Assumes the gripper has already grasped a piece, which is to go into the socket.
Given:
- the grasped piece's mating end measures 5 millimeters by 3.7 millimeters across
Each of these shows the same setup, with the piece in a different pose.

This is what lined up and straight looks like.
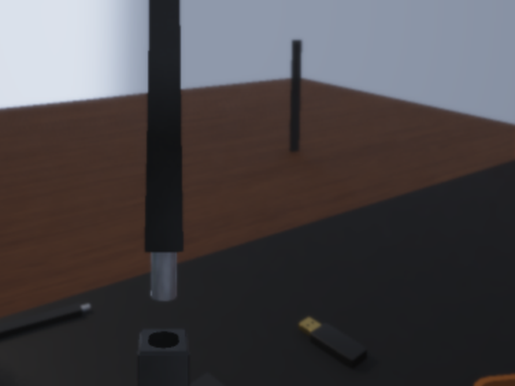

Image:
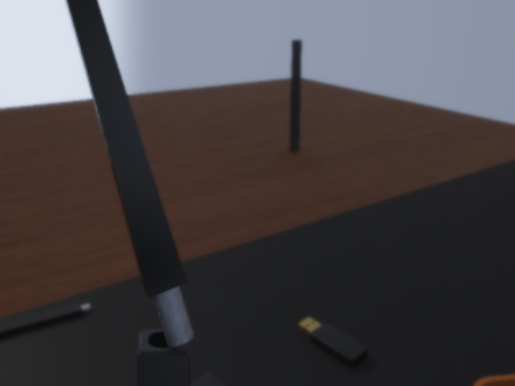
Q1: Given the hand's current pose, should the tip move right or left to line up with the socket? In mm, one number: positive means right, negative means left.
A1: -2.4

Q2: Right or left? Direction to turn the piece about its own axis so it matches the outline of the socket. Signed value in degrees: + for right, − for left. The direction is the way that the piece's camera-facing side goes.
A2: -7.6

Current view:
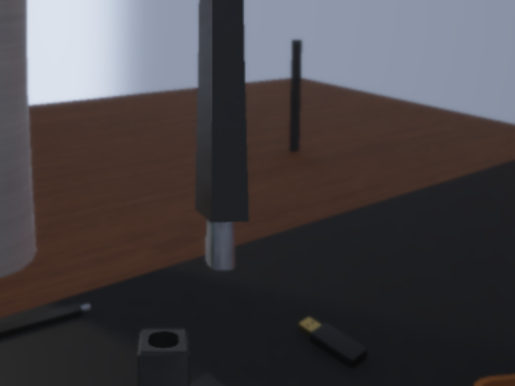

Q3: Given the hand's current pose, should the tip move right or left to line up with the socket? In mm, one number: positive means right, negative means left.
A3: -8.2

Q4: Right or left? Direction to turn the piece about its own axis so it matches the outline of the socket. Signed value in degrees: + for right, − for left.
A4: -10.4

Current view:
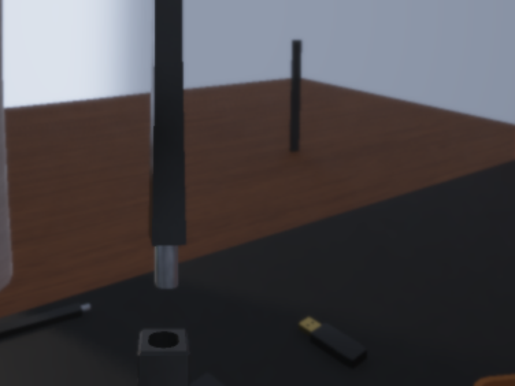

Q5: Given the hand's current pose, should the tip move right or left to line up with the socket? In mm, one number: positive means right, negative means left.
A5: -0.4

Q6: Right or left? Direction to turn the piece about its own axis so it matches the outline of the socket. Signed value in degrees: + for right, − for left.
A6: -5.1

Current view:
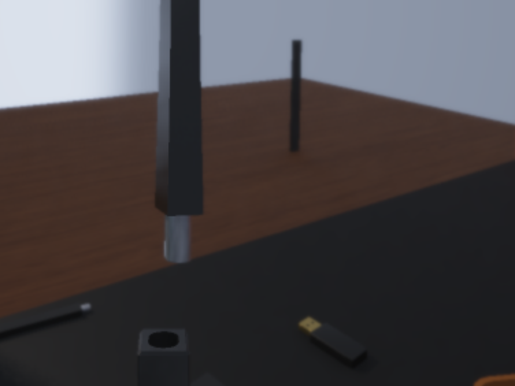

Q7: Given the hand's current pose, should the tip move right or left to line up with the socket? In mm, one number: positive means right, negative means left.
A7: -2.1

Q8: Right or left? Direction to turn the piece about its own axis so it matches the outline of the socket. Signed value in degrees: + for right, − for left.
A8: -12.6

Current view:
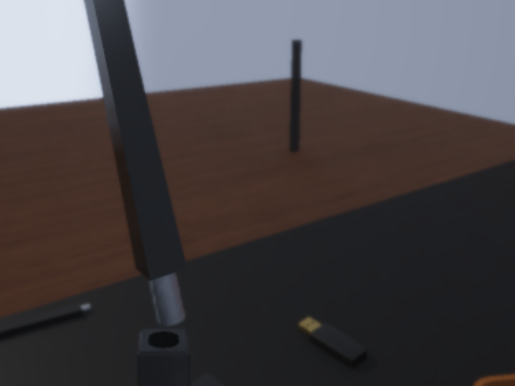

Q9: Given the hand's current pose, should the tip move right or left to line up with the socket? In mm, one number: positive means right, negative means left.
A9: -1.1

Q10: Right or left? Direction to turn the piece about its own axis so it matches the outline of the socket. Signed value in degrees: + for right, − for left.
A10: -15.7

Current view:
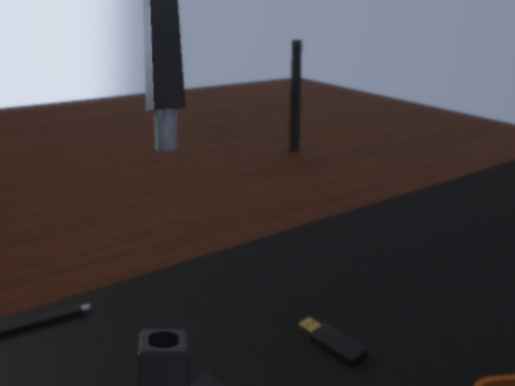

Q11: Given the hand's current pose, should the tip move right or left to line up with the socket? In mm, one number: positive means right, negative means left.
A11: -0.4

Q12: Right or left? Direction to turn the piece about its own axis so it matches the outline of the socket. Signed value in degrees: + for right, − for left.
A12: -10.3
